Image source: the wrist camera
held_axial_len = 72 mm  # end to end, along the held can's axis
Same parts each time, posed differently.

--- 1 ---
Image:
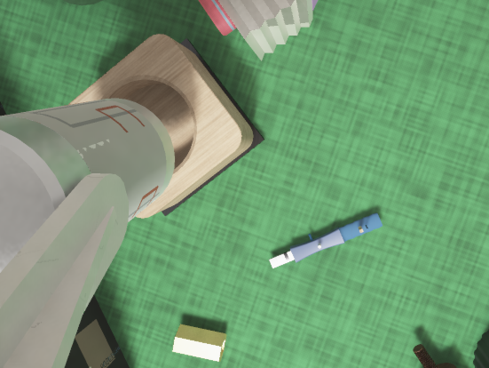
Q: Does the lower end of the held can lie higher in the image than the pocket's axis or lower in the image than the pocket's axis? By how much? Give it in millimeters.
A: Lower, 10.3 mm

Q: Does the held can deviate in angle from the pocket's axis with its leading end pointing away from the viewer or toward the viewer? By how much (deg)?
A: Toward, 1 deg

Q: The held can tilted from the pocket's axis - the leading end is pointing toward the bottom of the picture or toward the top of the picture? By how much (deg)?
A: Up, 9 deg
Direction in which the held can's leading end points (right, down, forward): [0.10, -0.21, 0.97]

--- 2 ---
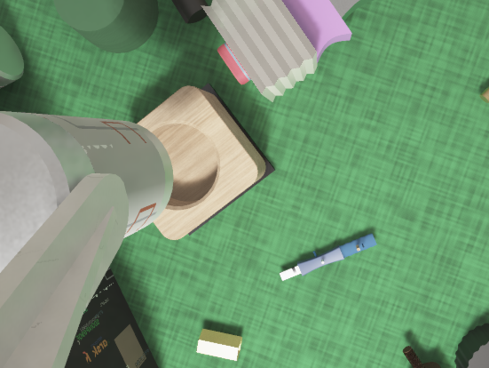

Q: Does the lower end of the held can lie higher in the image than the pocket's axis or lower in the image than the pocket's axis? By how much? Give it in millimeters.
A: 0.0 mm

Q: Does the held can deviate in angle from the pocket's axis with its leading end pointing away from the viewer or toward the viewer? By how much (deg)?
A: 0 deg

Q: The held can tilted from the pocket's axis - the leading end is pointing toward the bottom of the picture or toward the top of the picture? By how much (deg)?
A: 0 deg
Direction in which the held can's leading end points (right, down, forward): [0.08, -0.04, 1.00]

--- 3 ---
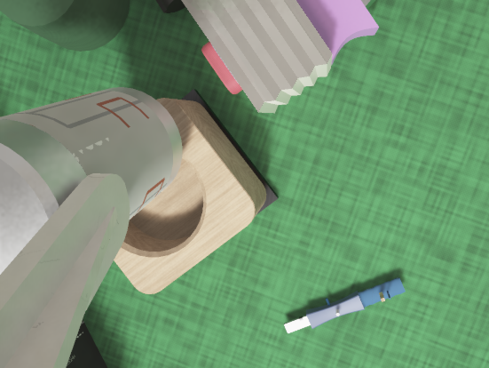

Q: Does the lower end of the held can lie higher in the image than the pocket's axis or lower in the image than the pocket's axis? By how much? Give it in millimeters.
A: Higher, 24.1 mm

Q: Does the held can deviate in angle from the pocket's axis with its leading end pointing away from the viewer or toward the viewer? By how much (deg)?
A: Toward, 7 deg

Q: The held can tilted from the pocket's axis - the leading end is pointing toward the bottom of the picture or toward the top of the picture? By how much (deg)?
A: Up, 10 deg
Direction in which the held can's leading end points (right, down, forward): [0.16, -0.29, 0.94]

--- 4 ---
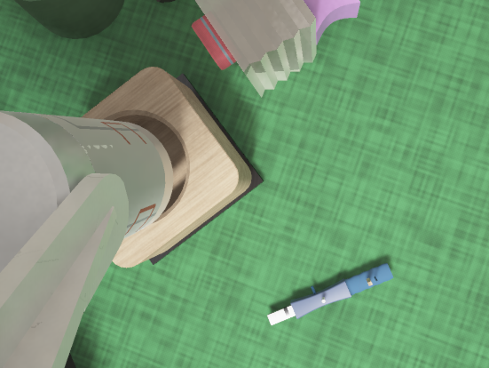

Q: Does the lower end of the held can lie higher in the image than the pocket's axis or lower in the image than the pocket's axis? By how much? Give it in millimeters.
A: Lower, 3.9 mm

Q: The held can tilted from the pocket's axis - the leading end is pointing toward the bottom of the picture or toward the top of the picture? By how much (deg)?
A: Up, 5 deg
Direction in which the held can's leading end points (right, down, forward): [0.08, -0.04, 1.00]
